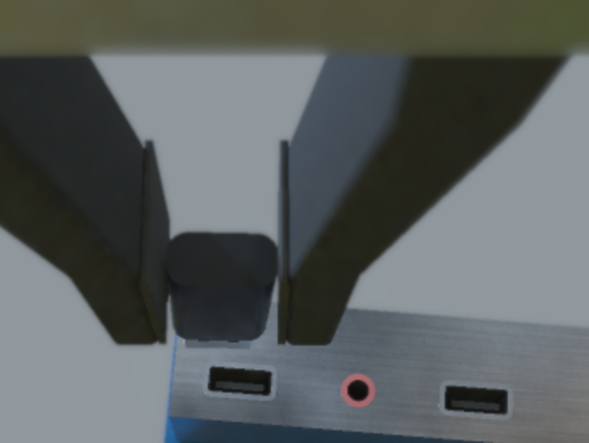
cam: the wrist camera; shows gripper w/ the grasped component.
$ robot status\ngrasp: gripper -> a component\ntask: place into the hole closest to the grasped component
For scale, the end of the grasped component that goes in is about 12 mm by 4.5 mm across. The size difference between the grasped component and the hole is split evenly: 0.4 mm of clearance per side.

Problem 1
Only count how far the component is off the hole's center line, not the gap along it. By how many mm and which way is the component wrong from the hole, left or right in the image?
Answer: 3.9 mm left
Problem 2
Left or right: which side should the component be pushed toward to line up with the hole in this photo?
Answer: right
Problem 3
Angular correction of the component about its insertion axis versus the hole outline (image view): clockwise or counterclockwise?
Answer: clockwise
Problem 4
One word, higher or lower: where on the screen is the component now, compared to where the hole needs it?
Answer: higher
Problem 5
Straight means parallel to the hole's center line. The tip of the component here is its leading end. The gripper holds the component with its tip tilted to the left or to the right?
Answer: The tip is tilted to the left.
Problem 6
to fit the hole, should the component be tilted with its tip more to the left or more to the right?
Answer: right
